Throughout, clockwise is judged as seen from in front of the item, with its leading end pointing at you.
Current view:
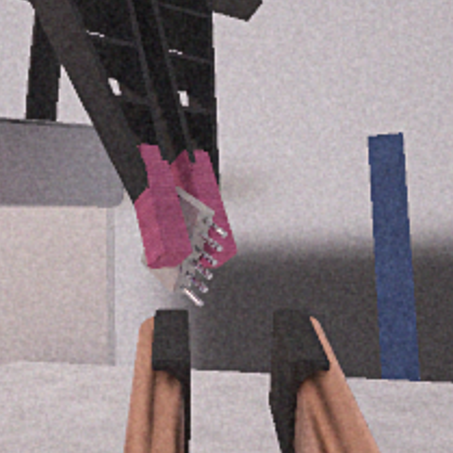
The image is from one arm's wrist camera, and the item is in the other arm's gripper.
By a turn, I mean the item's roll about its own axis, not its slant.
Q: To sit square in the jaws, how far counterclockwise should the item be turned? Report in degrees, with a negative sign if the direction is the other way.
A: 5
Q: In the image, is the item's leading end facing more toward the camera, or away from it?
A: Toward
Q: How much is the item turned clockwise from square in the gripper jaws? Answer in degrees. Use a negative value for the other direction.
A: 5
